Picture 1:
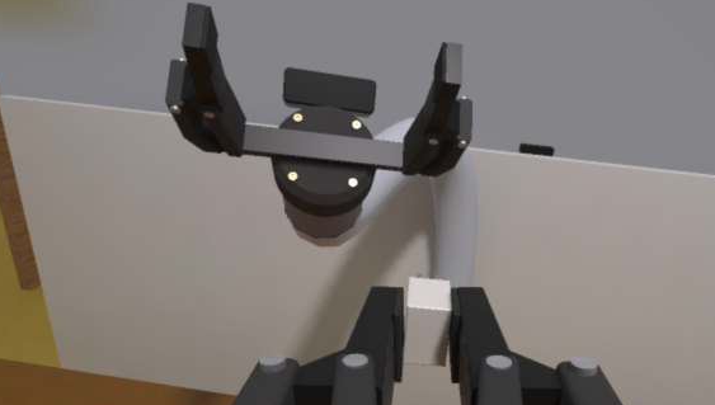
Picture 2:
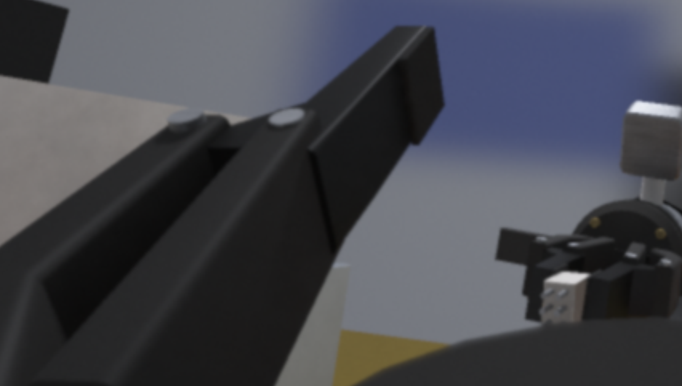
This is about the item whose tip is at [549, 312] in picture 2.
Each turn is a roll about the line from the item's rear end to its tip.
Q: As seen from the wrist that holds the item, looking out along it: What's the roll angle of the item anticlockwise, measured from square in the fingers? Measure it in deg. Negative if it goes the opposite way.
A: -5
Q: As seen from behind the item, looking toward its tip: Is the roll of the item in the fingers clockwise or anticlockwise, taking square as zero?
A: Clockwise
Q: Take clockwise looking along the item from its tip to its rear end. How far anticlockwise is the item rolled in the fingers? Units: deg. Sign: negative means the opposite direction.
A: 5
